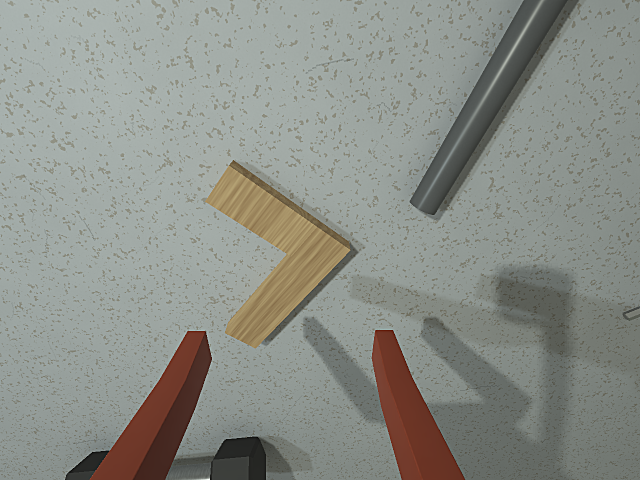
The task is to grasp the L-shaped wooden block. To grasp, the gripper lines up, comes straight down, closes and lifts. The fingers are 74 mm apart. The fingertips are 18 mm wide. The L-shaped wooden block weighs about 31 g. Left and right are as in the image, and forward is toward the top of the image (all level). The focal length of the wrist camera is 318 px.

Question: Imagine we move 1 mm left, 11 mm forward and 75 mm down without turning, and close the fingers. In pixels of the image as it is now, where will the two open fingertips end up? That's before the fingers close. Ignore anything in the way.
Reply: (239, 241) and (354, 241)

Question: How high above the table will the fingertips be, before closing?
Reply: 5 mm

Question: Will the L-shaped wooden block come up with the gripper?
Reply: Yes

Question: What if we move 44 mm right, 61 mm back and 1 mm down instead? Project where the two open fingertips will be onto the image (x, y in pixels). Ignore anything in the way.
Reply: (308, 423) and (442, 421)

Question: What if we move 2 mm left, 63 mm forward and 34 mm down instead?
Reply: (203, 186) and (368, 187)
